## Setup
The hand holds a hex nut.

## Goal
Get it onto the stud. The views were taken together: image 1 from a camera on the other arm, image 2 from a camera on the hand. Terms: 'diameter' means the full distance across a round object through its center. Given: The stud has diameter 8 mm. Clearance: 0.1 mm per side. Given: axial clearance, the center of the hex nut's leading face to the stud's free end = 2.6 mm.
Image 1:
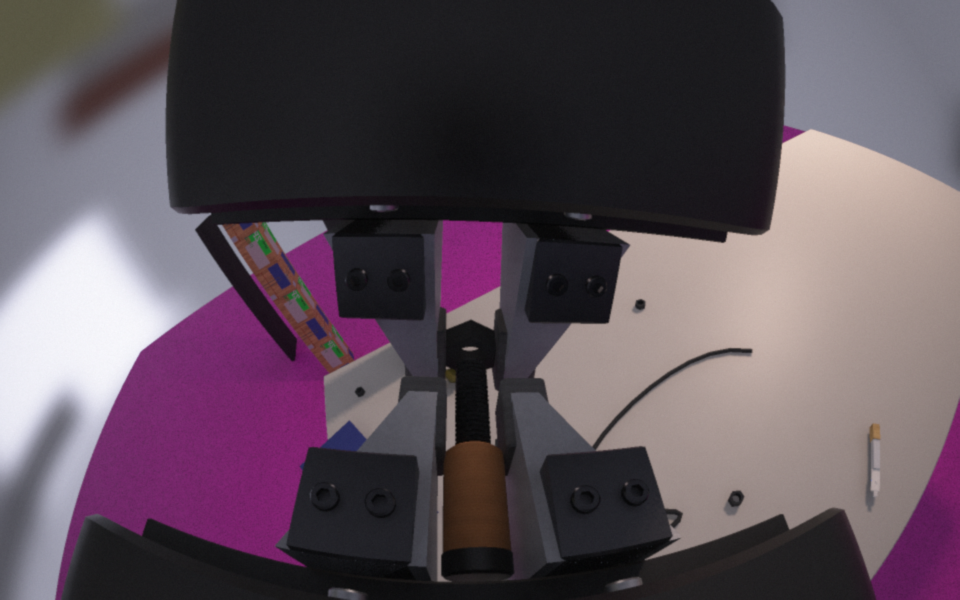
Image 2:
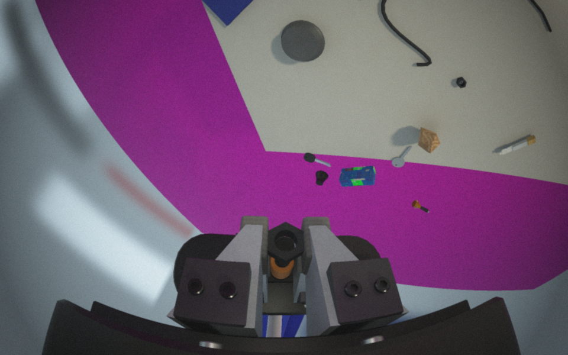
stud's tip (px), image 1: (470, 367)
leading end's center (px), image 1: (470, 358)
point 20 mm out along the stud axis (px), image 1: (469, 316)
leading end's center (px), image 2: (284, 246)
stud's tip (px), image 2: (284, 246)
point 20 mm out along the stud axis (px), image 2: (288, 227)
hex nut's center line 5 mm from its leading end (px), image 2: (285, 242)
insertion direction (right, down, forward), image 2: [-0.05, 0.58, 0.82]
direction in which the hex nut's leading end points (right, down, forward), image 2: [-0.05, 0.58, 0.82]
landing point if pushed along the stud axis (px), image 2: (284, 248)
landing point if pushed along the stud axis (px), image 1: (470, 365)
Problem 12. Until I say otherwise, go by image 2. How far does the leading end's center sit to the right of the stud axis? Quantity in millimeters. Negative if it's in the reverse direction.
0
